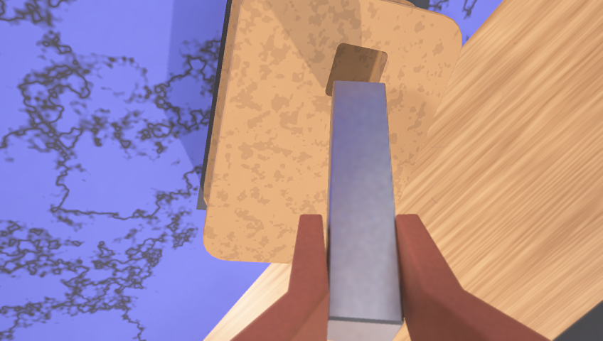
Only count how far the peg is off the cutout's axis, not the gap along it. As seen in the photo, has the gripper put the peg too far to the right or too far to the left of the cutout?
It has put it too far to the left.

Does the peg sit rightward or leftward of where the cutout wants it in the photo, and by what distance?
Leftward, 2.4 mm

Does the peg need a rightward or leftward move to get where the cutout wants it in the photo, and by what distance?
Rightward, 2.4 mm

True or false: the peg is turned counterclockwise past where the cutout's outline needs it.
True

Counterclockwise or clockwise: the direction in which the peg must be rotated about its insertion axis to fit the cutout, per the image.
clockwise

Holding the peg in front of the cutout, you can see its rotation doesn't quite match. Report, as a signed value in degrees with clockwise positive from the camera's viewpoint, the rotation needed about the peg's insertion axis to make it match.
+15.0 degrees

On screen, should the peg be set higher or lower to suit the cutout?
higher

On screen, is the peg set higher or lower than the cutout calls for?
lower

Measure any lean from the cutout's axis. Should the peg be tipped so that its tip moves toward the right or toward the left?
Its tip should move toward the left.

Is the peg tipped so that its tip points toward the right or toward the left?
Its tip points toward the right.

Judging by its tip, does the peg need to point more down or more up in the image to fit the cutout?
down

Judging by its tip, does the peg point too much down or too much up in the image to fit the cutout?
up

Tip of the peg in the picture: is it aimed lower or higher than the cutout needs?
higher
